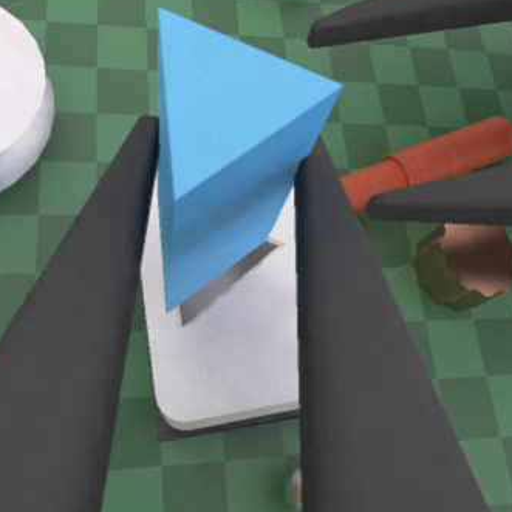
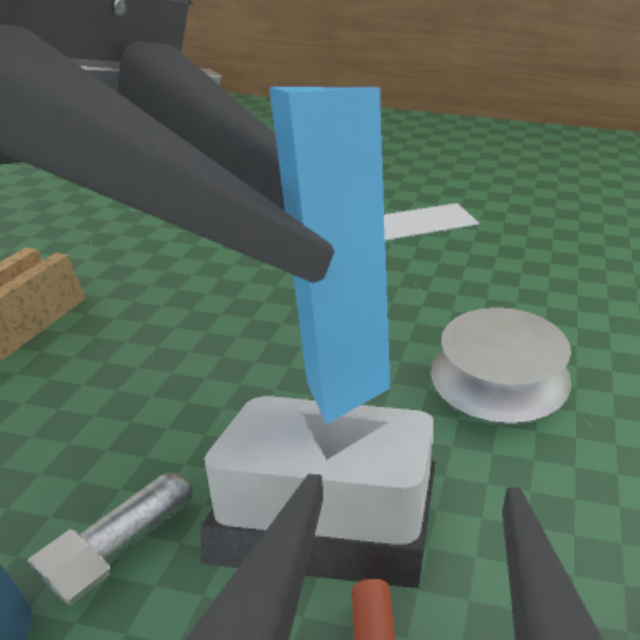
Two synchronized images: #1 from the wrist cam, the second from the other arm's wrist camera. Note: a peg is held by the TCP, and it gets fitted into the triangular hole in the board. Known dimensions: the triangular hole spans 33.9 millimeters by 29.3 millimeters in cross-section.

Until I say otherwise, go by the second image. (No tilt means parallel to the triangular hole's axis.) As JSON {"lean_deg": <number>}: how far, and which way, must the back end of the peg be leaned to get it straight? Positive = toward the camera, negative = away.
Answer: {"lean_deg": -2}

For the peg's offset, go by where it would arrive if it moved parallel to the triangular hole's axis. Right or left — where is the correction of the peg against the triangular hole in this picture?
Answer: Left

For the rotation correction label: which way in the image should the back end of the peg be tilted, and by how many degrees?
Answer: Right, 3°

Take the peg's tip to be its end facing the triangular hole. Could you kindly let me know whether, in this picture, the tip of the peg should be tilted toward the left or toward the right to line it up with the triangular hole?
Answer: The tip should be tilted toward the left.

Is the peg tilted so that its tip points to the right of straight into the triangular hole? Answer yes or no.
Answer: yes

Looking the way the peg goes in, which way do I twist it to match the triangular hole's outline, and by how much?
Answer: Counterclockwise, 3°

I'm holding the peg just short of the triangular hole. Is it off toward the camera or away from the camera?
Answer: It's off away from the camera.

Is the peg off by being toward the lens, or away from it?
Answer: Away from the lens, 3.1 mm.
